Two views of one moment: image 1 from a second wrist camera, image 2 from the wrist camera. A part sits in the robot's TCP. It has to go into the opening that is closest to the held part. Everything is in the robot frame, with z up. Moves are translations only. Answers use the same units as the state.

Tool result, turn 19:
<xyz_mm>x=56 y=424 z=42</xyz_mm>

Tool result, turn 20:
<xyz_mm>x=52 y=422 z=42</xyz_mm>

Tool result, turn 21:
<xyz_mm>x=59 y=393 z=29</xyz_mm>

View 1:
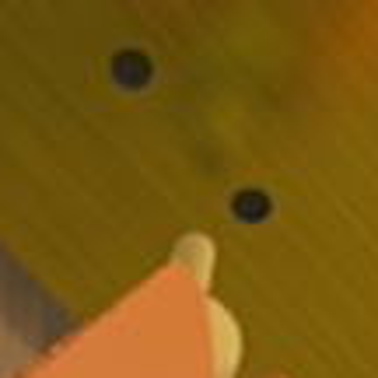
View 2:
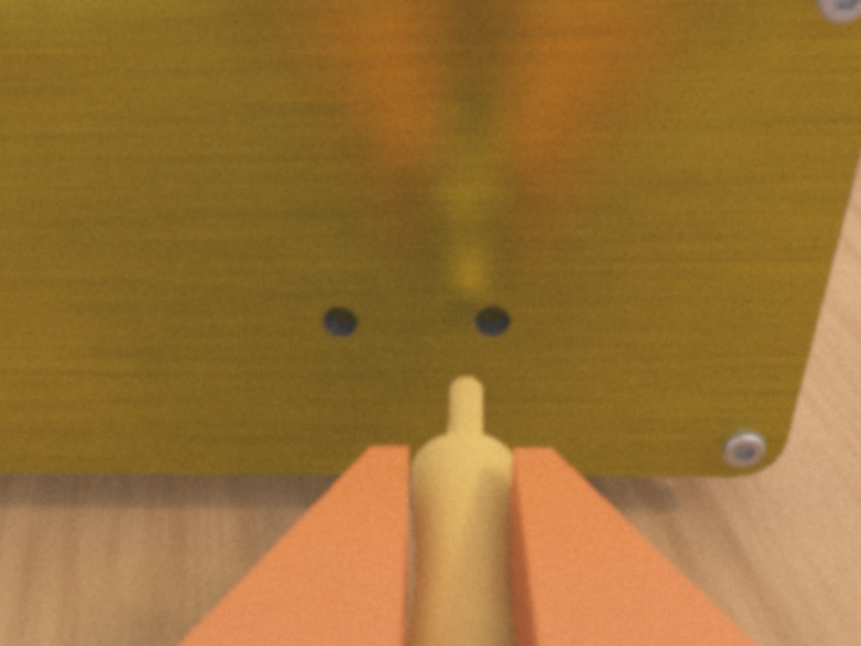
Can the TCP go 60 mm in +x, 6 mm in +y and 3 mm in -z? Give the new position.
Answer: x=119 y=399 z=26
